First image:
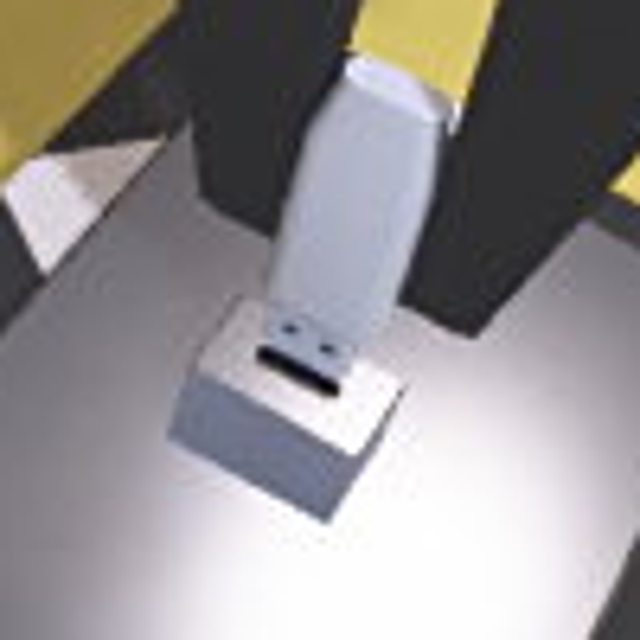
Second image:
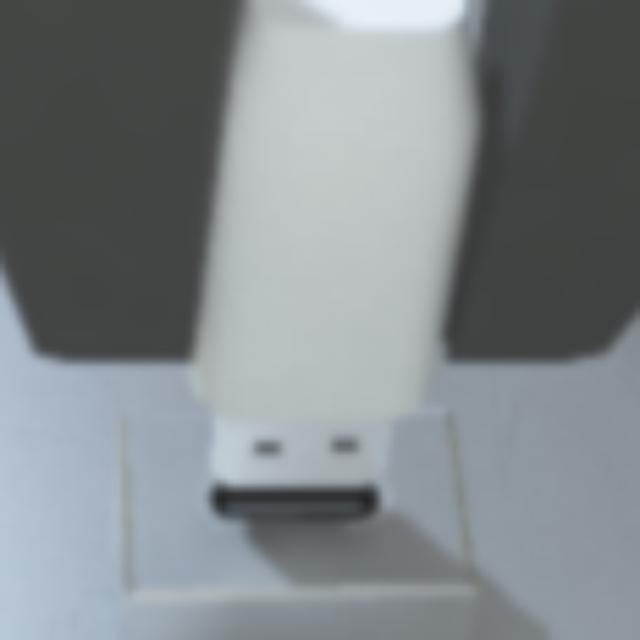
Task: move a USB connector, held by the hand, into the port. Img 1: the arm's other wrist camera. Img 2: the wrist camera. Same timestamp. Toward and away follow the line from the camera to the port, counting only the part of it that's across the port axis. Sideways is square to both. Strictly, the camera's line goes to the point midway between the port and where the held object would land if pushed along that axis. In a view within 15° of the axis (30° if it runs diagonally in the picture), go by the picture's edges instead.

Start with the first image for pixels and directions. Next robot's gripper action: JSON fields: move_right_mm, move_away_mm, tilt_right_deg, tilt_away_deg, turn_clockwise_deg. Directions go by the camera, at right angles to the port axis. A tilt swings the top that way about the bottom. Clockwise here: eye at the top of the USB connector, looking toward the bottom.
{"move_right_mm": 0.0, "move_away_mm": 0.0, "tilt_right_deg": 0, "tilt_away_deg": 0, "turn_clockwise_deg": 0}
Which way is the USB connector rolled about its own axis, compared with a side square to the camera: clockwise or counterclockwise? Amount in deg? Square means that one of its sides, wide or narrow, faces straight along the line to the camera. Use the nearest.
11 degrees clockwise
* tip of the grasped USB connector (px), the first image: [306, 355]
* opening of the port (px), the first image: [299, 373]
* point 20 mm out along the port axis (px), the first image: [354, 215]
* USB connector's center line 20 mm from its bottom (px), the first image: [363, 193]
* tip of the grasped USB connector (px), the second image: [298, 467]
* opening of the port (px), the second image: [295, 498]
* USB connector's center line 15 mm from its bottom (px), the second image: [324, 262]
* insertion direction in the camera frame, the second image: [0.02, 0.55, 0.83]
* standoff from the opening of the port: 2.6 mm
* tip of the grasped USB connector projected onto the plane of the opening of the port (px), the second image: [294, 498]
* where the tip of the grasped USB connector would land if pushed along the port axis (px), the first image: [299, 373]
